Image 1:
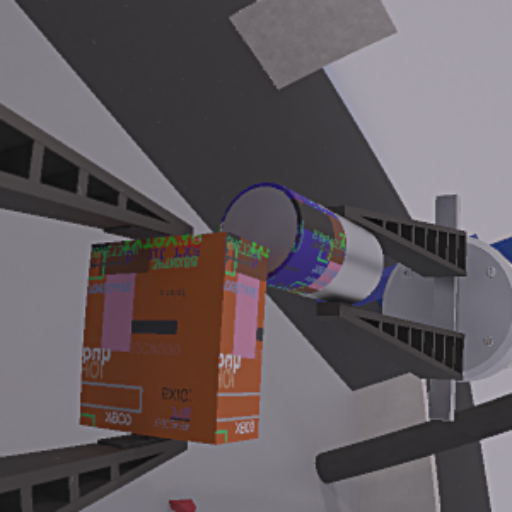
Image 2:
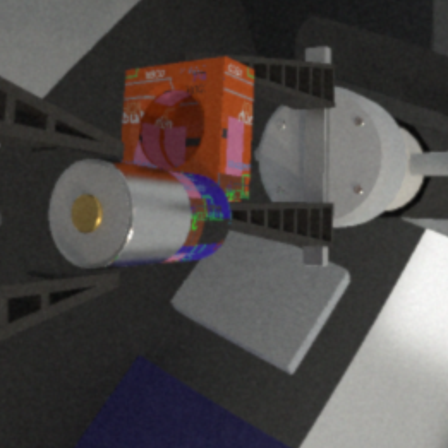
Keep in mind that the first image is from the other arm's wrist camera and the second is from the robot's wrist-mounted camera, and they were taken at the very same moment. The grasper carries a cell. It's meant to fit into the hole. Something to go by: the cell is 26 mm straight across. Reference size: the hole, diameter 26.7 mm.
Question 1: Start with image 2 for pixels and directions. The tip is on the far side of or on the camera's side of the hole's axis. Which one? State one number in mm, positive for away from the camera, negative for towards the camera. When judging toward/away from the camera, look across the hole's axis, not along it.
-19.3
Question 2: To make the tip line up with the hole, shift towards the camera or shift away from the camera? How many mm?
19.3 mm away
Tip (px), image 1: (257, 231)
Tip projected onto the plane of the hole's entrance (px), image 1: (248, 227)
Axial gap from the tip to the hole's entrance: 4.3 mm
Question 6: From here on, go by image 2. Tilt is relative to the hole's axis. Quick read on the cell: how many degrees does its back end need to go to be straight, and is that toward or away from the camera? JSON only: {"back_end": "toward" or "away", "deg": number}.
{"back_end": "away", "deg": 6}
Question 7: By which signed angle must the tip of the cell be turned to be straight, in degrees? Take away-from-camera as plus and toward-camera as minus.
-6°
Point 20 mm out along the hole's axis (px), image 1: (230, 347)
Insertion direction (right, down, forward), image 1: [-0.36, -0.06, -0.93]
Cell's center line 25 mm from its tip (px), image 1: (307, 250)
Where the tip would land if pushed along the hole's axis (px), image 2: (201, 217)
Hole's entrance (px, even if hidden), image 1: (189, 343)
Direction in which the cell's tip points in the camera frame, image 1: [-0.46, -0.06, -0.89]
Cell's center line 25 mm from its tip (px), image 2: (147, 215)
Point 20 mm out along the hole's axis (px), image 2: (125, 118)
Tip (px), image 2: (193, 217)
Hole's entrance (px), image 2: (166, 127)
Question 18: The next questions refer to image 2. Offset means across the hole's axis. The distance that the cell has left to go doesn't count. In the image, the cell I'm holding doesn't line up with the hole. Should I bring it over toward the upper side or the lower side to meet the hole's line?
upper
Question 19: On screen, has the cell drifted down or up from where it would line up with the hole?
Down
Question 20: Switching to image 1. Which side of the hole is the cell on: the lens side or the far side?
the lens side
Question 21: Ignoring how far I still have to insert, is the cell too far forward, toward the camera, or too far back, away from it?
It's too far forward.
